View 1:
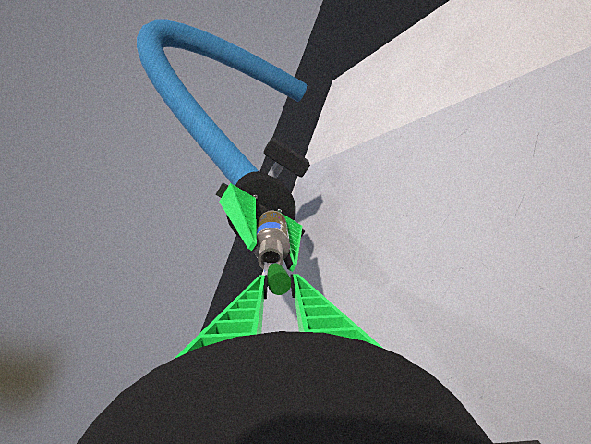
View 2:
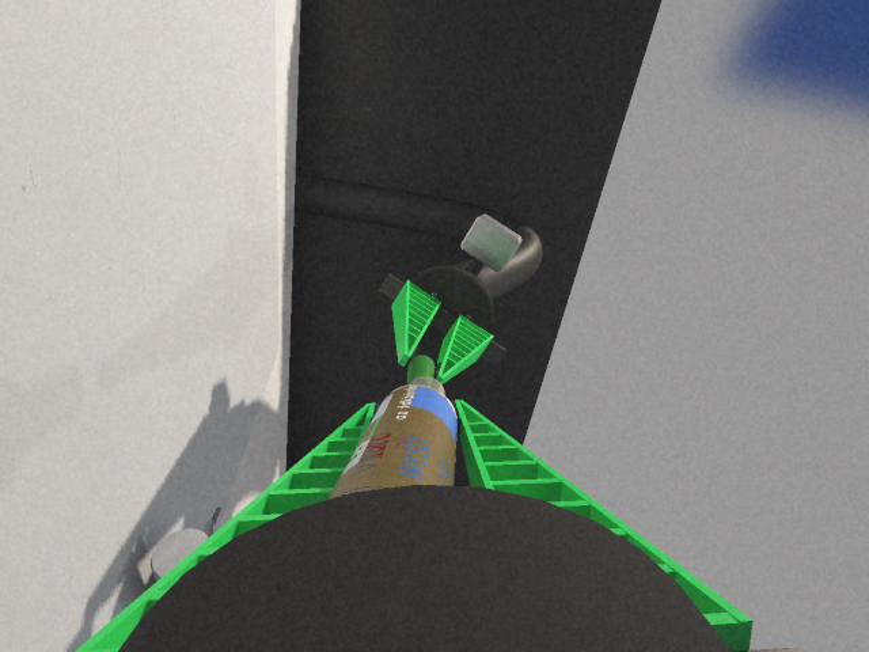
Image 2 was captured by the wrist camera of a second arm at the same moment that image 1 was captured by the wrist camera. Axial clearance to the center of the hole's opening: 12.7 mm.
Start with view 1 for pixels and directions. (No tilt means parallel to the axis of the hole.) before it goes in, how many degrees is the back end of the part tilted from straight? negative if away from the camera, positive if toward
+4°

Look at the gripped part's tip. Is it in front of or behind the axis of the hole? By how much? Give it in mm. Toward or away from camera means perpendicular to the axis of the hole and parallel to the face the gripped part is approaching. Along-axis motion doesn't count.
3 mm behind

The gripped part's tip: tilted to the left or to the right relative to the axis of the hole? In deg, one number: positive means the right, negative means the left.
-6

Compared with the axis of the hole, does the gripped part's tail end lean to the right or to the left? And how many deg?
6 deg right

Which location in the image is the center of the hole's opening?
(270, 260)

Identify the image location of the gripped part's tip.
(275, 270)

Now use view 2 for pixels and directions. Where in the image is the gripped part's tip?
(418, 387)

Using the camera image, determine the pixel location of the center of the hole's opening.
(425, 395)

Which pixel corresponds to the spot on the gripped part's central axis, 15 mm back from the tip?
(420, 375)

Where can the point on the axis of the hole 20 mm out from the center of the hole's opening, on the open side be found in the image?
(429, 382)

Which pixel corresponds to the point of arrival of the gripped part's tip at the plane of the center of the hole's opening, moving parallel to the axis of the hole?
(415, 396)

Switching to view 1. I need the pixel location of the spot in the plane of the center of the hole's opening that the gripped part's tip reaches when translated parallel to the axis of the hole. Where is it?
(275, 263)
